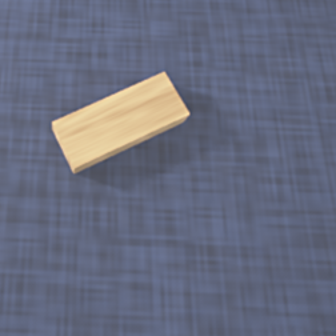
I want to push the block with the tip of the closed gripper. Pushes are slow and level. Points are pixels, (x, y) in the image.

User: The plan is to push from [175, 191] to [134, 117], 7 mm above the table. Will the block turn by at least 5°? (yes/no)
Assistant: yes
